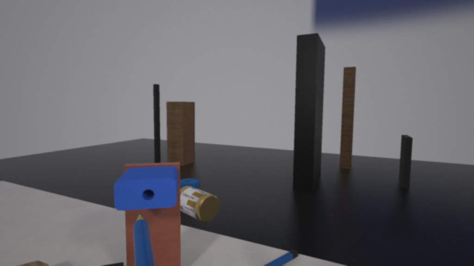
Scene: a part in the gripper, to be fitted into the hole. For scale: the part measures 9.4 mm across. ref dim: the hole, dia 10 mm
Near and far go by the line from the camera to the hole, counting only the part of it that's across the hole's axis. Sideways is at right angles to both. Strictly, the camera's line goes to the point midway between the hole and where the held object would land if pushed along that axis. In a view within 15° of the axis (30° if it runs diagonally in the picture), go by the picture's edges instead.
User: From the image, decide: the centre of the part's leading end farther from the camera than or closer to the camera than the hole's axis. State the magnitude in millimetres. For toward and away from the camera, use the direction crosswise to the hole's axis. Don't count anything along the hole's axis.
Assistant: closer, 1 mm
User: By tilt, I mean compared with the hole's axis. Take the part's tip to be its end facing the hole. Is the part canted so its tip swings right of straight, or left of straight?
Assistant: Left
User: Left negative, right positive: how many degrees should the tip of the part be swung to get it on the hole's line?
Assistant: 12.5°
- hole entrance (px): (148, 195)
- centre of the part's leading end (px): (139, 215)
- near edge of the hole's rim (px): (150, 190)
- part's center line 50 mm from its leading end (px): (143, 257)
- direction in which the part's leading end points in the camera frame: [-0.39, -0.14, 0.91]
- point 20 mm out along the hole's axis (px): (144, 203)
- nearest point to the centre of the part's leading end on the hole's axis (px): (139, 216)
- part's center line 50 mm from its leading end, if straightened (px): (122, 255)
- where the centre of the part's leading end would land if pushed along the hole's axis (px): (148, 194)
